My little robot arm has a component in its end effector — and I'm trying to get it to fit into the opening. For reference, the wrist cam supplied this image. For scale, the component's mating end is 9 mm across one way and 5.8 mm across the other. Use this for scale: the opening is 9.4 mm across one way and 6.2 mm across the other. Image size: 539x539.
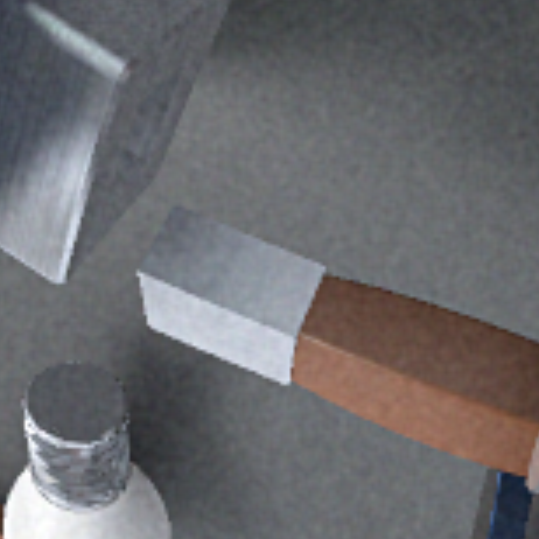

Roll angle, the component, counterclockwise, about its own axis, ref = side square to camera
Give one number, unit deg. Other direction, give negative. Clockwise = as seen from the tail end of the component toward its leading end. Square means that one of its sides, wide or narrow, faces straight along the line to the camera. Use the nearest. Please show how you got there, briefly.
Across its leading end, its midline runs from (143, 298) to (175, 236)
Square to the camera, that would run from (145, 302) to (173, 231)
So it's rolled about 24° clockwise
Answer: -24

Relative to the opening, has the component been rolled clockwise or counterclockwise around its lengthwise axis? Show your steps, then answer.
Across its leading end, its midline runs from (143, 298) to (175, 236)
Matched to the opening, that would run from (143, 289) to (174, 245)
So it's rolled about 22° counterclockwise
Answer: Counterclockwise

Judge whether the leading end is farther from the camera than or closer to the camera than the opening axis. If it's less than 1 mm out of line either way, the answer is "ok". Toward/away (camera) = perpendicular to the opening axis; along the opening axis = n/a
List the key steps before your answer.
Leading end at (159, 266), opening at (145, 133)
Gap along the axis ≈ 4.7 mm
Pushed straight in, it lands at (105, 233)
Its miss has a component of 15.8 px farther from the camera
Scale that way ≈ 3.03 px/mm
Offset = 15.8 / 3.03 = 5.2 mm
Answer: Farther

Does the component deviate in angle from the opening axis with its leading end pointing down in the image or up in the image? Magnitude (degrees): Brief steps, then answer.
Leading end at (159, 266)
20 mm back along its center line: (412, 370)
If it were straight, that would be at (395, 402)
The difference has a component of 37.3 px up in the image
At about 13.62 px/mm, that's 37.3 / 13.62 = 2.7 mm
Its tail end leans asin(2.7 / 20) = 8° that way, so its leading end points down in the image
Answer: 8 degrees down

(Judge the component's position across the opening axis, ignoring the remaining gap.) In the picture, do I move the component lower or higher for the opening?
Move it higher in the picture.

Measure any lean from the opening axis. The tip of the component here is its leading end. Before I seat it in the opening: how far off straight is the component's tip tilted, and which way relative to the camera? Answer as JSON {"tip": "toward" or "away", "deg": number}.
{"tip": "away", "deg": 6}

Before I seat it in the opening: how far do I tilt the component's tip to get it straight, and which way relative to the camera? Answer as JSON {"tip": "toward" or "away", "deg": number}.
{"tip": "toward", "deg": 6}

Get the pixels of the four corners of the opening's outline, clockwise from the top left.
(142, 100), (186, 61), (147, 162), (106, 206)

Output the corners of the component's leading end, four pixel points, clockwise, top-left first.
(172, 206), (177, 263), (147, 323), (138, 270)

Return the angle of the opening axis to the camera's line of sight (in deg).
77
